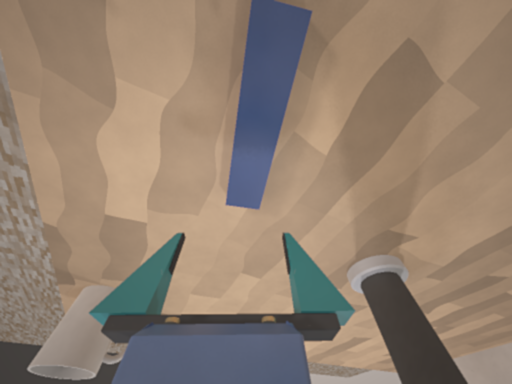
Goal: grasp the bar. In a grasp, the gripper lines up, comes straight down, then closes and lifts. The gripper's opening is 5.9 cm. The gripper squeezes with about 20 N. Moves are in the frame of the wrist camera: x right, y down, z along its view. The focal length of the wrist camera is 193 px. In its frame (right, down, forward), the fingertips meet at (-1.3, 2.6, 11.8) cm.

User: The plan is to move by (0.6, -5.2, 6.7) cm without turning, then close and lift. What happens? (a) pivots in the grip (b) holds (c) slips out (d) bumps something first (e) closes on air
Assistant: e

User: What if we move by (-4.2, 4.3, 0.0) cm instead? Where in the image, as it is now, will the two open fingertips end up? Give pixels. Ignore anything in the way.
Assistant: (116, 305) and (214, 304)

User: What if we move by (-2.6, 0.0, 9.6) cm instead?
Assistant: (193, 215) and (247, 215)

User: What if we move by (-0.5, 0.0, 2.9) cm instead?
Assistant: (193, 225) and (270, 226)

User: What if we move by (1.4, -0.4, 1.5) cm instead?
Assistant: (214, 224) and (300, 224)
